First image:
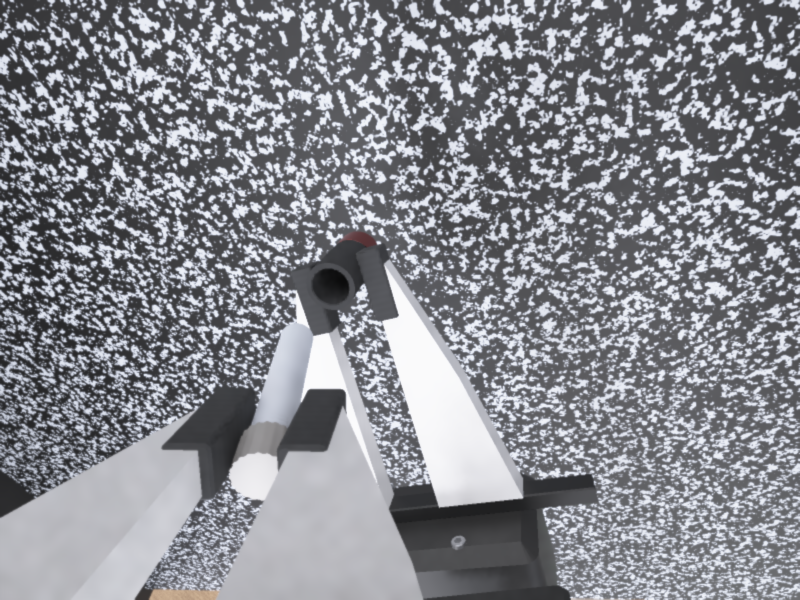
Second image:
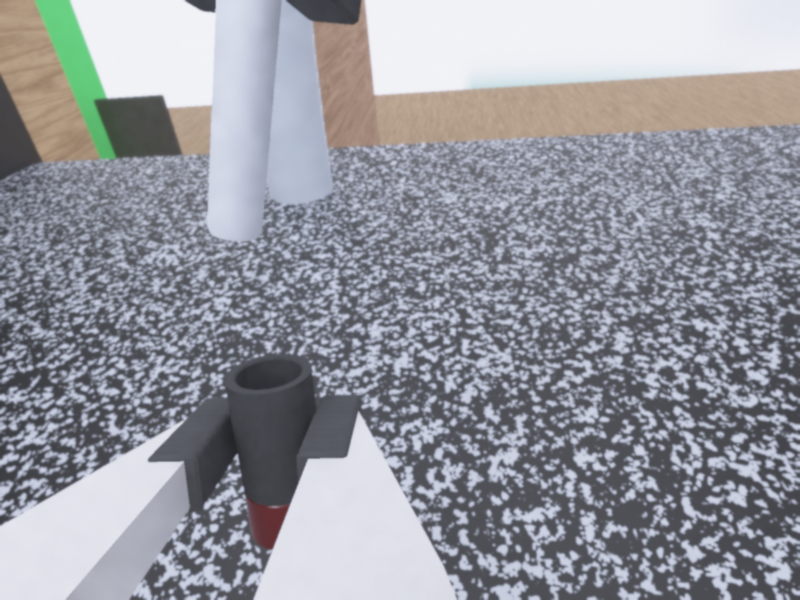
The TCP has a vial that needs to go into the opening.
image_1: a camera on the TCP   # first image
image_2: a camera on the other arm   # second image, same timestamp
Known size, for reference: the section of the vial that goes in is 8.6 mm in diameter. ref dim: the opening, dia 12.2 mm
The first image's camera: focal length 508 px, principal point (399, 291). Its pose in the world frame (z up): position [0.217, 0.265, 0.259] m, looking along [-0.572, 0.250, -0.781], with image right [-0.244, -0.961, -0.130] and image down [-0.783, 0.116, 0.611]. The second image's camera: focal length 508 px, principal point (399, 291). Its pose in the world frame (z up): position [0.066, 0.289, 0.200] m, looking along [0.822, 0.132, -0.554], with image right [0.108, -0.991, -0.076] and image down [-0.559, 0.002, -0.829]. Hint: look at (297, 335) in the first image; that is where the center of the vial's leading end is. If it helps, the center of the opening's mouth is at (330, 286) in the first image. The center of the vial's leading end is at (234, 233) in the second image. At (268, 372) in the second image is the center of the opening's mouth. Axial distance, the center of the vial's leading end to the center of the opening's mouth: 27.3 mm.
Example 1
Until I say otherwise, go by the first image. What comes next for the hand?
Swing the vial's tail end 14 degrees left, pivoting on its tip. Shift the vial 3.0 mm up in the image. Then push it straight in.
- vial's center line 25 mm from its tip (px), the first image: (283, 389)
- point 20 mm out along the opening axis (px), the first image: (308, 314)
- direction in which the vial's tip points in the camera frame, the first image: [-0.06, -0.40, 0.92]
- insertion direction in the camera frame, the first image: [0.19, -0.39, 0.90]
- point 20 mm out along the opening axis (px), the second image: (254, 270)
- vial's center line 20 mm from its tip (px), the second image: (242, 106)
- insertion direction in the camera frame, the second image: [0.05, 0.94, 0.32]
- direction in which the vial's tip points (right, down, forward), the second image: [-0.19, 0.90, 0.39]
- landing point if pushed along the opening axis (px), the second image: (257, 379)
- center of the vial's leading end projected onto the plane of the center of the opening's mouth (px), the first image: (329, 295)
